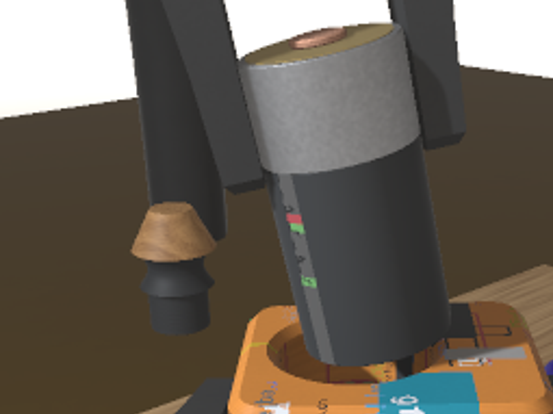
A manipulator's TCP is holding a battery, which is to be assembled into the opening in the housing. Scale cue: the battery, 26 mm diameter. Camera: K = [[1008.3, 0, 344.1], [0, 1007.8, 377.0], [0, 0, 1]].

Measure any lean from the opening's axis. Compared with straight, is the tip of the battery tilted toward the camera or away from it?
The tip is tilted 2° away from the camera.
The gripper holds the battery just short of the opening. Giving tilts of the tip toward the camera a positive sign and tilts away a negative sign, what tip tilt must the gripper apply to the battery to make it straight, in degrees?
+2°
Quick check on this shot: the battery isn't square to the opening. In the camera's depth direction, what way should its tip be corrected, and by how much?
Toward the camera, 2°
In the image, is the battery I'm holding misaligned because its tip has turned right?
Yes
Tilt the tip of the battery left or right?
Left
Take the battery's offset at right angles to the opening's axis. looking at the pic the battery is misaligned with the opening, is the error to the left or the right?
to the right
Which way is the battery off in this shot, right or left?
It's off to the right.
